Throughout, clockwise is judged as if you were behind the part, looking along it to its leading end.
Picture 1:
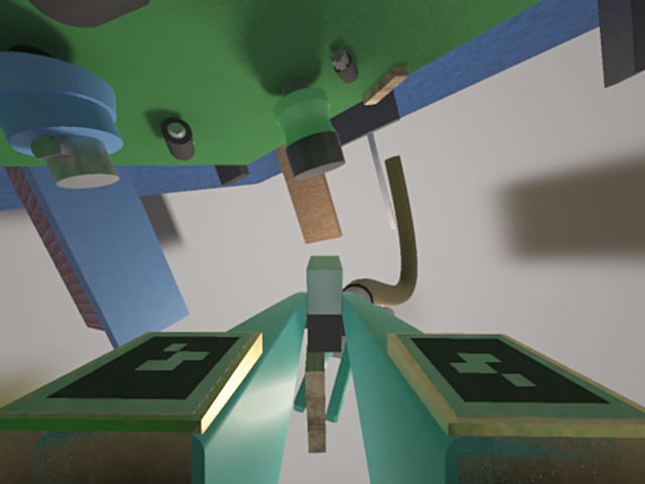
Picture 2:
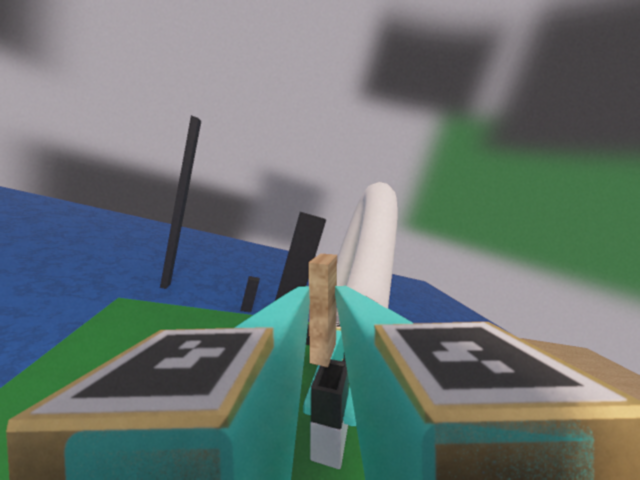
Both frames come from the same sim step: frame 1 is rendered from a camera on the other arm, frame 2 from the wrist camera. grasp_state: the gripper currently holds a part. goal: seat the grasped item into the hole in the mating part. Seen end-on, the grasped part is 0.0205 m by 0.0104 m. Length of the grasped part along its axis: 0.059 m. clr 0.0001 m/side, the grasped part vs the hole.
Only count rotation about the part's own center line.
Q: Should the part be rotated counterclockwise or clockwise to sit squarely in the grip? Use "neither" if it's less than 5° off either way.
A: counterclockwise
